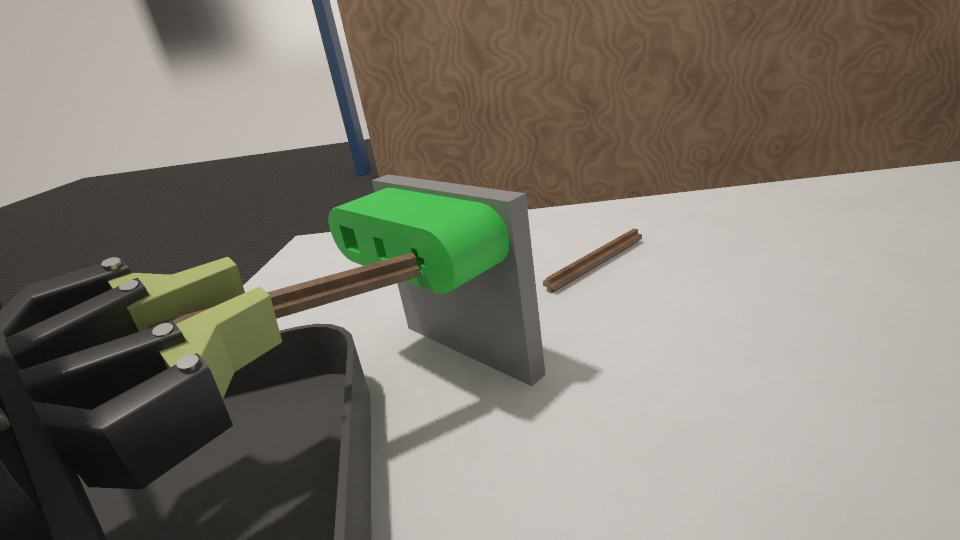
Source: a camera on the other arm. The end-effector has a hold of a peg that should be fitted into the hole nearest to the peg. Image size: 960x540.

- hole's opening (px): (416, 260)
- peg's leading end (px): (416, 264)
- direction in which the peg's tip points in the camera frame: [0.89, -0.28, 0.36]
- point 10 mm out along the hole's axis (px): (393, 272)
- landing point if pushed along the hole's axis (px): (419, 263)

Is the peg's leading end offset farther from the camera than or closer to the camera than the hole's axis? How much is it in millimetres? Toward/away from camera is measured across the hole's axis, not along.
1 mm closer

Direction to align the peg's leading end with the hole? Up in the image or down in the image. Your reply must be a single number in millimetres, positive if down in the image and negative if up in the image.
-1

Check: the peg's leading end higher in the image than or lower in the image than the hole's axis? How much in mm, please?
1 mm lower

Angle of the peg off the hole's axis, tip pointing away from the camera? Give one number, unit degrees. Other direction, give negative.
-16

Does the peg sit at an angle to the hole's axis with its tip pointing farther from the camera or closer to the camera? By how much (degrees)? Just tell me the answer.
16° closer

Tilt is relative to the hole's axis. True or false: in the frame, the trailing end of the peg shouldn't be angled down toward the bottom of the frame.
False

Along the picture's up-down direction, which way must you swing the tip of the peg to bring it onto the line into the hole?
Upward
